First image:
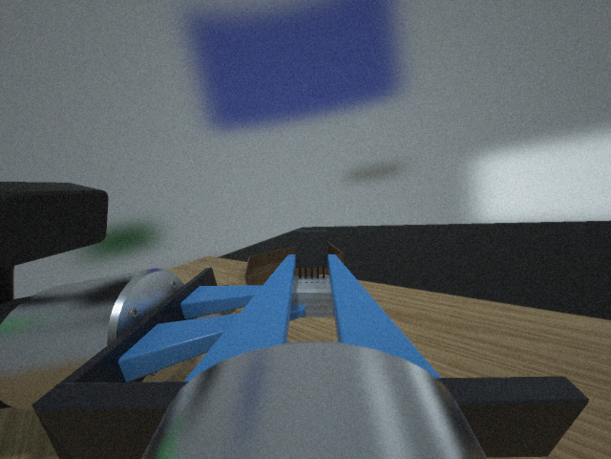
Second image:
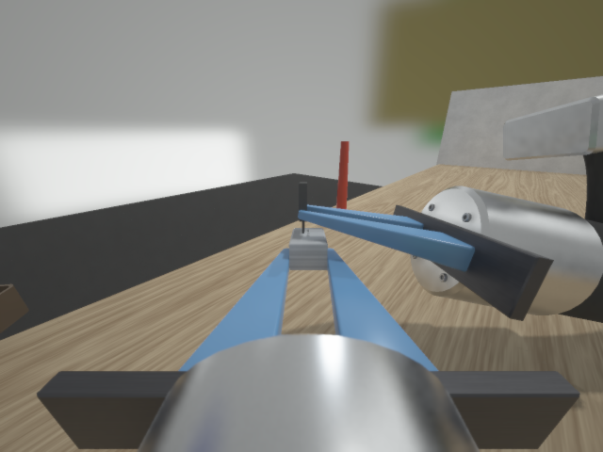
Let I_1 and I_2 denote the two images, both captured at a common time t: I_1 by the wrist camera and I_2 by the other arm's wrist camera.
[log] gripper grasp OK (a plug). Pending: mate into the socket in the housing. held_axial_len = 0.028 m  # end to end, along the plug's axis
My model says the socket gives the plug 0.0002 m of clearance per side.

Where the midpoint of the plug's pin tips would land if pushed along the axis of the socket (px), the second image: (303,232)
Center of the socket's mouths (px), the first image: (312,282)
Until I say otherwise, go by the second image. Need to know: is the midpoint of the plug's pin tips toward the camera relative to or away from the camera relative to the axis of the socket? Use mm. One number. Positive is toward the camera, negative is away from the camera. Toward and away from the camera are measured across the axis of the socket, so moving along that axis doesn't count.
0
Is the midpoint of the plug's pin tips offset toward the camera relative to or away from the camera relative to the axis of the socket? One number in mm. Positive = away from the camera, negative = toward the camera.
0
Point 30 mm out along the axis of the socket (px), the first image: (311,231)
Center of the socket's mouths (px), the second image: (307,232)
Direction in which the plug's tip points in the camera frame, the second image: [0.00, 0.97, 0.24]
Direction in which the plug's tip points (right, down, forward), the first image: [0.01, 0.98, 0.19]
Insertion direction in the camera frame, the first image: [0.01, 0.98, 0.19]
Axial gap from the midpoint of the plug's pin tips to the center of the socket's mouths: 2 mm
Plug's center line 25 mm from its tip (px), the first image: (311,236)
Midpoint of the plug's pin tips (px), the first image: (311,277)
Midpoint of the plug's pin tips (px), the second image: (303,230)
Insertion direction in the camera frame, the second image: [0.00, 0.97, 0.24]
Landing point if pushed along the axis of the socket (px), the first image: (311,280)
